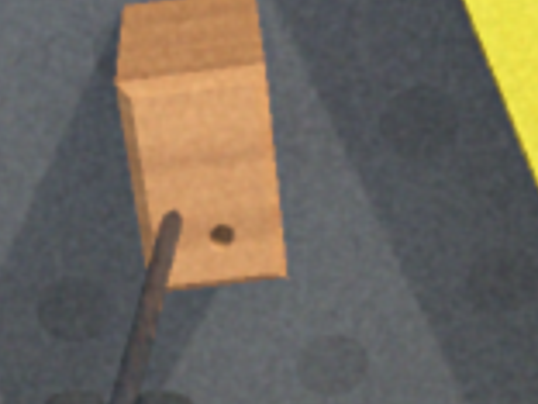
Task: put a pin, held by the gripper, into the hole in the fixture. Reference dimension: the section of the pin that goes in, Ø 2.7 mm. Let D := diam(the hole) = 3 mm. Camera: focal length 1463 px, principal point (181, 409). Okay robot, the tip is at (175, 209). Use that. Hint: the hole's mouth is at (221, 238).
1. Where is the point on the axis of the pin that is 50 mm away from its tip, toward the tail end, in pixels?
(125, 397)

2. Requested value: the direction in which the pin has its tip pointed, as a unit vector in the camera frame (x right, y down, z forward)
[0.09, -0.47, 0.88]

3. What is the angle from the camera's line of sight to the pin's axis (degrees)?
21°

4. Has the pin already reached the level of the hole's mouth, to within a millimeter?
yes

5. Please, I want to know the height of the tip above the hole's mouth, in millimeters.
0 mm

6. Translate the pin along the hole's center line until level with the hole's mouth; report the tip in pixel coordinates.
(175, 209)

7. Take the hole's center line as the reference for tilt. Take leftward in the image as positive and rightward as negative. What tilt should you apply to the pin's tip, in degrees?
5°

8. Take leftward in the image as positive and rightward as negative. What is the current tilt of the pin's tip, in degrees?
-5°

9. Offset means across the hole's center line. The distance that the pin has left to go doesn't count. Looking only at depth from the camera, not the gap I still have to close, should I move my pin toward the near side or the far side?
Toward the far side.

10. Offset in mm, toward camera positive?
4 mm

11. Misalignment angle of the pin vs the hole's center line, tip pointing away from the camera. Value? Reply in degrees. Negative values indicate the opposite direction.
5

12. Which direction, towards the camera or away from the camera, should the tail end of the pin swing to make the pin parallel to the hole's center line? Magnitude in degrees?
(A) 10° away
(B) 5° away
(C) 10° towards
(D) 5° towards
B
